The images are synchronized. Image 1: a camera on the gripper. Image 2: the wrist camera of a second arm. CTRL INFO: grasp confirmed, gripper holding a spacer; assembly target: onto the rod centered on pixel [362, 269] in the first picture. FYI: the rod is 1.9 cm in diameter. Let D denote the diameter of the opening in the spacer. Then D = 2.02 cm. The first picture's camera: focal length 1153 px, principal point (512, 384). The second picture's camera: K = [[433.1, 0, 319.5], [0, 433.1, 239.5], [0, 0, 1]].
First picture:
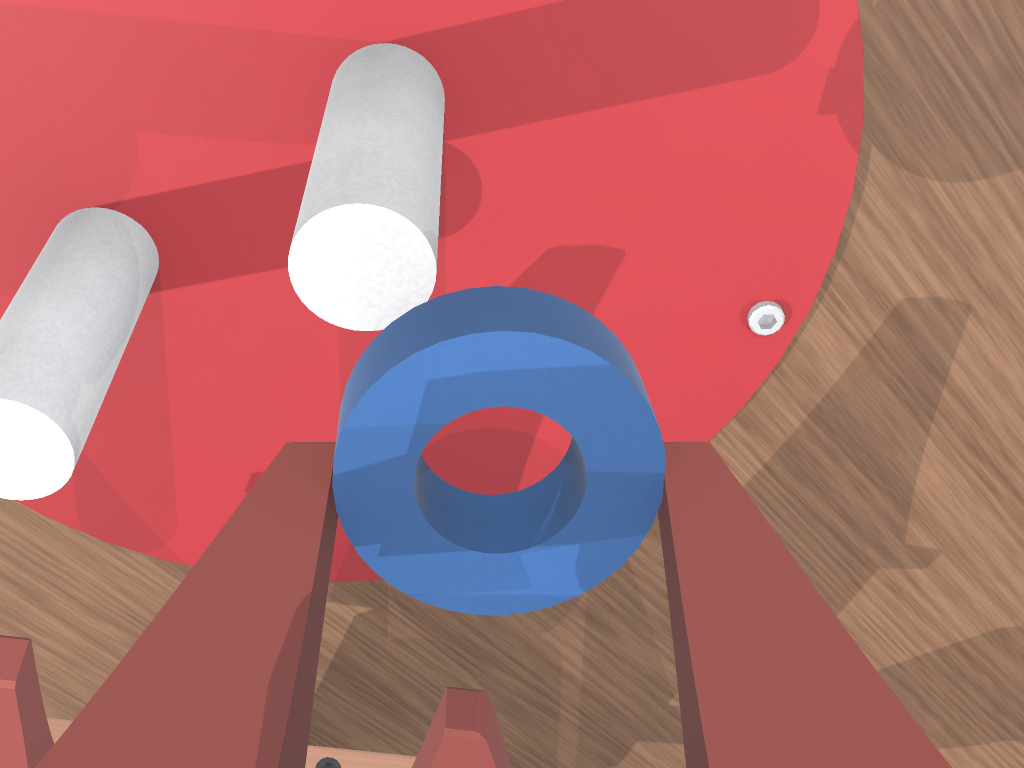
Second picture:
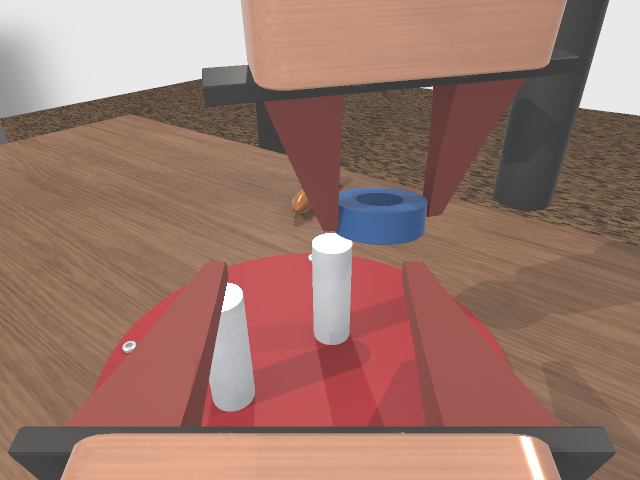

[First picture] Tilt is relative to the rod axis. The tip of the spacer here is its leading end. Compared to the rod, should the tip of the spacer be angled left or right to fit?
Right.

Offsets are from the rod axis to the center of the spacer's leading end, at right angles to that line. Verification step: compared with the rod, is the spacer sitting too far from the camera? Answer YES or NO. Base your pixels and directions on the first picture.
YES

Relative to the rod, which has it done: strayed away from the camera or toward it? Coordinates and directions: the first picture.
away

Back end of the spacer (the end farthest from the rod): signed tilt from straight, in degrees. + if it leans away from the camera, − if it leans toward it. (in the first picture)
-9°

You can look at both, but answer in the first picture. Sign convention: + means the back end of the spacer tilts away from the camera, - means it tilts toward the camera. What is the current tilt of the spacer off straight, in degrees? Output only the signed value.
-9

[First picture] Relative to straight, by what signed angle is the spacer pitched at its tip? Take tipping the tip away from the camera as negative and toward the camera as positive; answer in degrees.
-9°

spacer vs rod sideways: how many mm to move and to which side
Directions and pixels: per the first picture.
17.8 mm, left
